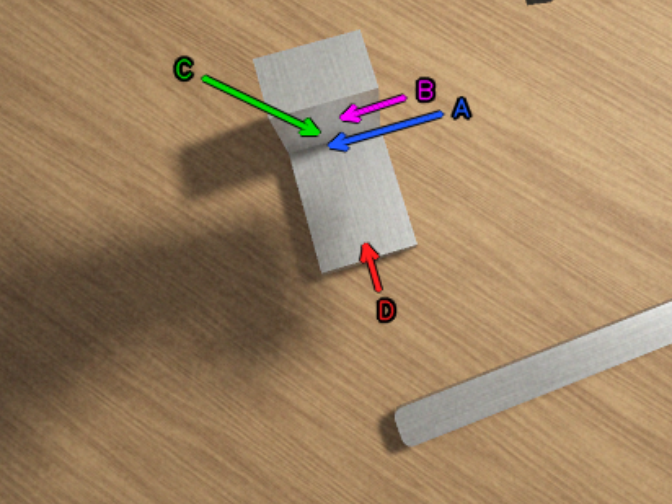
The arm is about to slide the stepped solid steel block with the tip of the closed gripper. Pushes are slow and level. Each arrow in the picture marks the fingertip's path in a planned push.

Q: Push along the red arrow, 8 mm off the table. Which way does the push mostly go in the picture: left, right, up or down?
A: up

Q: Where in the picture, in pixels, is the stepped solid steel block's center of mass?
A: (332, 132)

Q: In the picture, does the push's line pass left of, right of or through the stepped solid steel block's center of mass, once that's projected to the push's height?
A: Through it

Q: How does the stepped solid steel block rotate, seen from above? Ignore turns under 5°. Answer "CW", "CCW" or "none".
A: none
